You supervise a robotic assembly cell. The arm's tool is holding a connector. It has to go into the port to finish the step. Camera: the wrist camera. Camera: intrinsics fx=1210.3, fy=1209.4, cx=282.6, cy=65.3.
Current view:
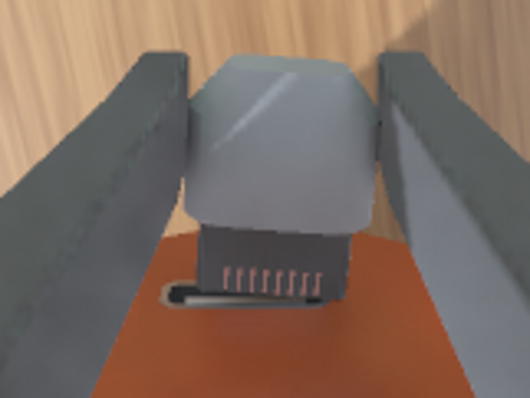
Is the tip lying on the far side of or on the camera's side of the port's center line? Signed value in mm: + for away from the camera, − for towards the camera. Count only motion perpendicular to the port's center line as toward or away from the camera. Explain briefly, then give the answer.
Tip at [270, 287], port at [245, 294]
Gap along the axis ≈ 0.9 mm
Pushed straight in, it lands at [270, 294]
Its miss has a component of 0.3 px away from the camera
Scale that way ≈ 3.56 px/mm
Offset = 0.3 / 3.56 = 0.1 mm
Final answer: 0.1

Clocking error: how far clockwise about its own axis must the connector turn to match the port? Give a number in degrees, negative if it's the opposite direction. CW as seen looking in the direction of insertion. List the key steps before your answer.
Across its tip, its midline runs from [195, 282] to [345, 293]
Matched to the port, that would run from [195, 282] to [345, 293]
So it's rolled about 0°
Final answer: 0

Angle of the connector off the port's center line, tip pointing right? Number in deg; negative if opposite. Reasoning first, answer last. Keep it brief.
Tip at [270, 287]
30 mm back along its center line: [288, 80]
If it were straight, that would be at [269, 80]
The difference has a component of 18.4 px right
At about 7.73 px/mm, that's 18.4 / 7.73 = 2.4 mm
Its back end leans asin(2.4 / 30) = 5° that way, so its tip points left
Final answer: -5

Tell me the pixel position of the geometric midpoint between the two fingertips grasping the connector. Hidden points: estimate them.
[283, 102]

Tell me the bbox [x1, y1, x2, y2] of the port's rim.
[168, 284, 323, 304]

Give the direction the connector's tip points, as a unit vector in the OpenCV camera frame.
[-0.08, 0.95, 0.31]

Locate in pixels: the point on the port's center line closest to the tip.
[245, 288]
